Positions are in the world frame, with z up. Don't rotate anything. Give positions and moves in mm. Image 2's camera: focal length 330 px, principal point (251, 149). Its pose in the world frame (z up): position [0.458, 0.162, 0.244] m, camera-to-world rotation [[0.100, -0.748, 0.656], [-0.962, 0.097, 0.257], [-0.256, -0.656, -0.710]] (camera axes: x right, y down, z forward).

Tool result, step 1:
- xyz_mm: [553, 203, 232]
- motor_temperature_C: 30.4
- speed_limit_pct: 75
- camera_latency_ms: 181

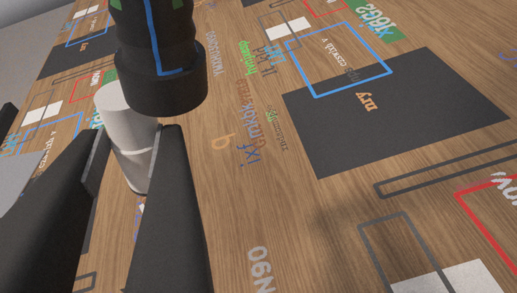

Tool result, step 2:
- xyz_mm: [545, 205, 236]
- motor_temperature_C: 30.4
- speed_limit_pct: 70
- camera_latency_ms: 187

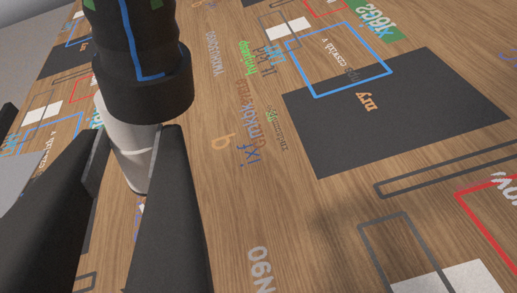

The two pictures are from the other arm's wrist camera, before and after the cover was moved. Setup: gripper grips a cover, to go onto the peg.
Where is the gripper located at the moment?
[545, 205, 236]
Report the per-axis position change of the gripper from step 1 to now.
[-8, 2, 4]
